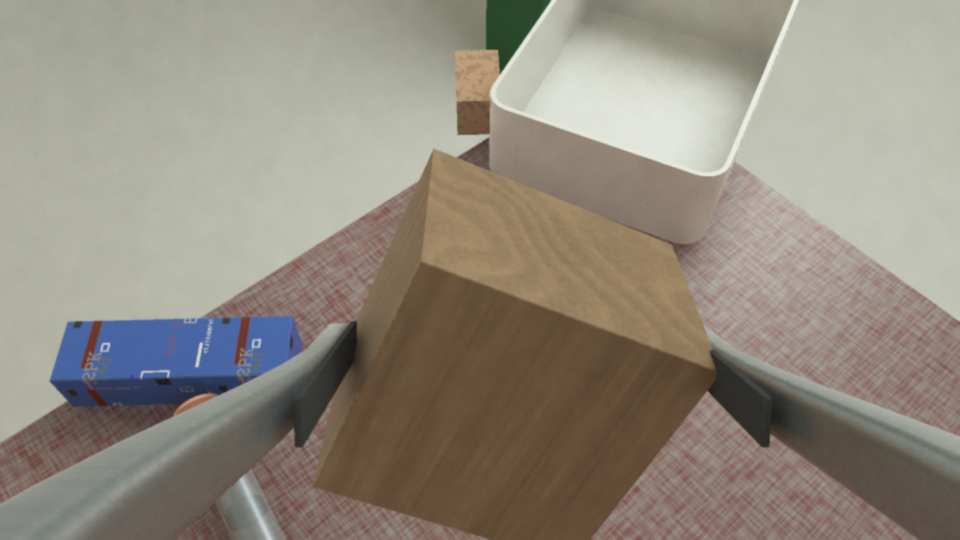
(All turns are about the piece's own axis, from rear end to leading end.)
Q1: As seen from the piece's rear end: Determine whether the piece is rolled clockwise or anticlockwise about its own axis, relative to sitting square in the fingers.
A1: Clockwise

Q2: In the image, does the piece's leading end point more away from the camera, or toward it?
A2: Away

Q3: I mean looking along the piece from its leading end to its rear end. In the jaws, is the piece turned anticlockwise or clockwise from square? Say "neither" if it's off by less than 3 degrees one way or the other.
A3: Anticlockwise

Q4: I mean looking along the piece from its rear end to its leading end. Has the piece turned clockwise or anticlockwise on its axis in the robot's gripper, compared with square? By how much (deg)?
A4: 24 degrees clockwise

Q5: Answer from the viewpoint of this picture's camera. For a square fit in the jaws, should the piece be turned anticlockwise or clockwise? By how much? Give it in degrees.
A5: 24 degrees anticlockwise
